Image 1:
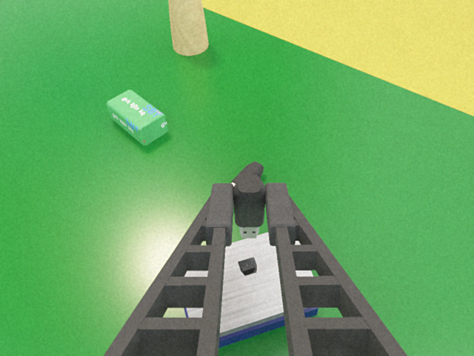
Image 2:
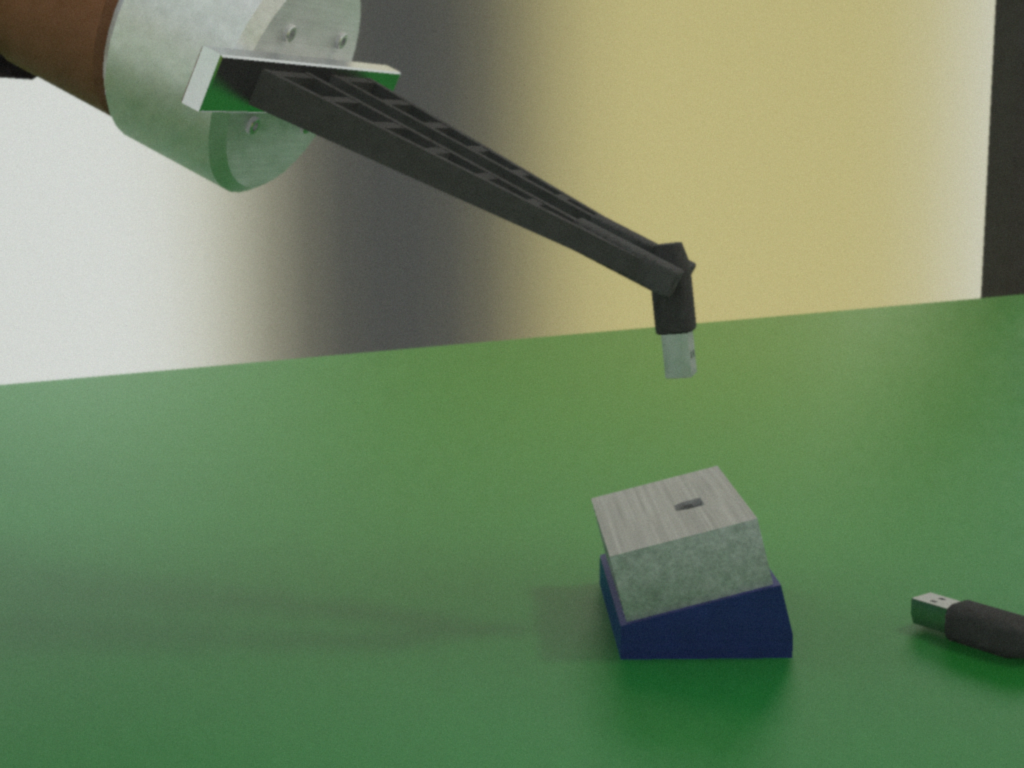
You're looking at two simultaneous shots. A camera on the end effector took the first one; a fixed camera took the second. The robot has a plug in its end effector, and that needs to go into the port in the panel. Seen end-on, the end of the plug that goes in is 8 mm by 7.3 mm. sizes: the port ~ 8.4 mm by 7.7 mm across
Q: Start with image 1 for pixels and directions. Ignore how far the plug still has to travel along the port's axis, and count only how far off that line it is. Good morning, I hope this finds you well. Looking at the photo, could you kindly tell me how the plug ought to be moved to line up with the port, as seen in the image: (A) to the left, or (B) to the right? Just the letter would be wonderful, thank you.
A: B
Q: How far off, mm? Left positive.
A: 3 mm
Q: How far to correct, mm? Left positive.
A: -3 mm
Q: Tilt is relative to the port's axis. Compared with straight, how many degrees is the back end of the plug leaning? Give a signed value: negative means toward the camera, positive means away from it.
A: +6°
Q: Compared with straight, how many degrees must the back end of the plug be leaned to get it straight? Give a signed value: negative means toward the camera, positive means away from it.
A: -6°
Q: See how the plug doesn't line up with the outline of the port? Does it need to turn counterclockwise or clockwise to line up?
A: counterclockwise
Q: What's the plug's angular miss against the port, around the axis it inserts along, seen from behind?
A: 18 degrees clockwise
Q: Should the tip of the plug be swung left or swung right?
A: It should be swung left.
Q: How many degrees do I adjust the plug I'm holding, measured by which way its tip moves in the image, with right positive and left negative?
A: -5°
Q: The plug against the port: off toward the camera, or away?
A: away
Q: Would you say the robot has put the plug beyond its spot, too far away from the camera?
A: Yes
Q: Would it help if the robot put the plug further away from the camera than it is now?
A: No
